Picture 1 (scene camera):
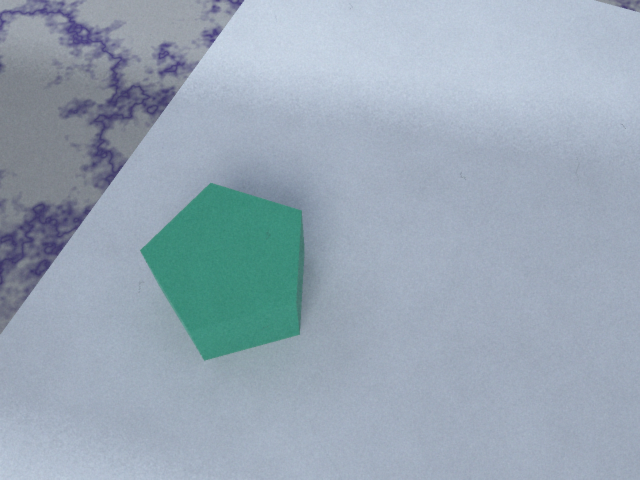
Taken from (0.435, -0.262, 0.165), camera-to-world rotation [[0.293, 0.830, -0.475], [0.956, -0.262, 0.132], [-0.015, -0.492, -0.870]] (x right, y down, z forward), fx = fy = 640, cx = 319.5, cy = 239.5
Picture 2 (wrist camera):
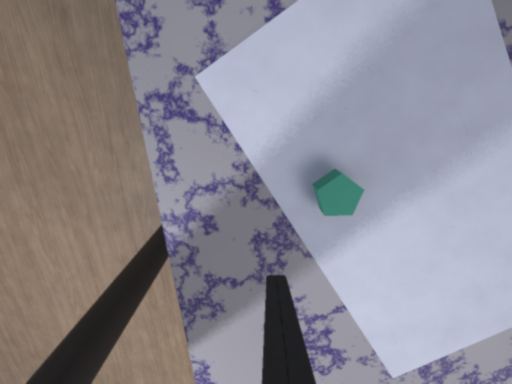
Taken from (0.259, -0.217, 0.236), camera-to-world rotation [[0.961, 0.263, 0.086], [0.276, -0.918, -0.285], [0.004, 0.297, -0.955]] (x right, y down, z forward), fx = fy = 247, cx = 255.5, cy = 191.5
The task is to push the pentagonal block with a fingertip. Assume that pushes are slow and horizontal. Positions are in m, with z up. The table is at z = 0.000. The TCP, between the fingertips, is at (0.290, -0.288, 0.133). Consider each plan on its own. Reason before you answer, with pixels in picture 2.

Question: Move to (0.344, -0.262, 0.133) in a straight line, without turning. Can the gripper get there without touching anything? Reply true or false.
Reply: Path of the gripper's tip: (275, 279) to (399, 260)
Height above the table: 0.133 m to 0.133 m
Nothing is in the way.
Answer: true

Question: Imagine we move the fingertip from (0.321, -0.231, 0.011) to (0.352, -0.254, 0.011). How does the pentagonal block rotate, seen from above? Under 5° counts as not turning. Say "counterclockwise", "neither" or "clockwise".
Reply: Center of mass: (336, 193)
Path: (316, 150) to (338, 182)
Looking along the push, its line passes 0.007 m left of the center of mass.
Pushing on the left turns it clockwise.
Answer: clockwise
